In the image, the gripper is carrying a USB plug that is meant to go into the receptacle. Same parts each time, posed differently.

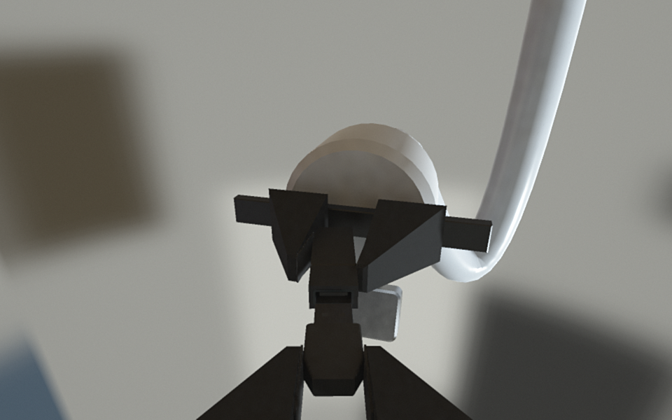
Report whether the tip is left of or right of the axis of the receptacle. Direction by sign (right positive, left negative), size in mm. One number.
0.0
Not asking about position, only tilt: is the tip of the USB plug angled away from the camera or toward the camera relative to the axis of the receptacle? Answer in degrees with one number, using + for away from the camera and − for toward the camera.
0

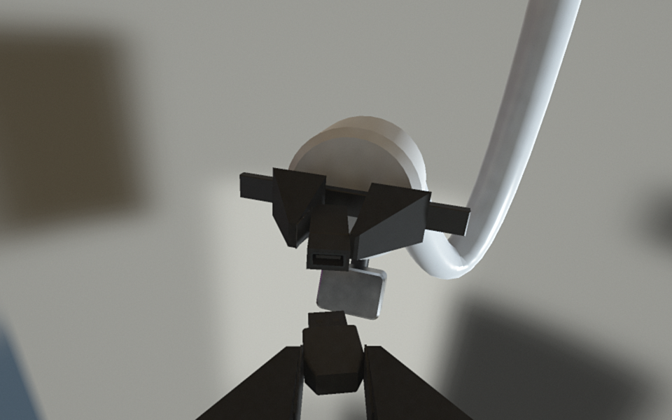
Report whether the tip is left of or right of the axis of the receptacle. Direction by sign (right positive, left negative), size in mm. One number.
-0.2
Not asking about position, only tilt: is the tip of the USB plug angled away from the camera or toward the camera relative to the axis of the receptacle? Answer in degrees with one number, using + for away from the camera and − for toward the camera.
8
